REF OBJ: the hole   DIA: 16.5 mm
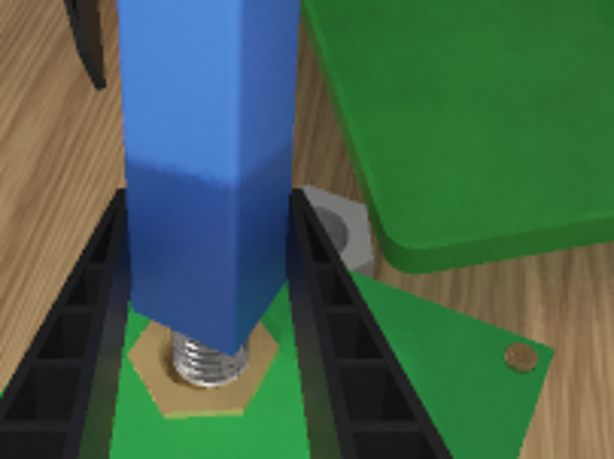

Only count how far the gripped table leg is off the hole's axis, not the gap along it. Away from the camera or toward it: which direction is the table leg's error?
Toward the camera.
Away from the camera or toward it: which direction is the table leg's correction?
Away from the camera.
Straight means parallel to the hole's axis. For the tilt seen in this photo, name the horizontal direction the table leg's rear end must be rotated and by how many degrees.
Left, 7.1°
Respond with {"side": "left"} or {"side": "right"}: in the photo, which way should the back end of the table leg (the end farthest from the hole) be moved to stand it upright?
{"side": "left"}
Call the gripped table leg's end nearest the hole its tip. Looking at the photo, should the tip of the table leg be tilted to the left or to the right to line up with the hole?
To the right.
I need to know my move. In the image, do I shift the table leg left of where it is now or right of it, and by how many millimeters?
Left of it, 1 mm
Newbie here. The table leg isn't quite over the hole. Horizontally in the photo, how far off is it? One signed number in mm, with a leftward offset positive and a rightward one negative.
-1 mm
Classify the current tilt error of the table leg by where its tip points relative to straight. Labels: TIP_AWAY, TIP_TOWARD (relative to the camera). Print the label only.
TIP_TOWARD
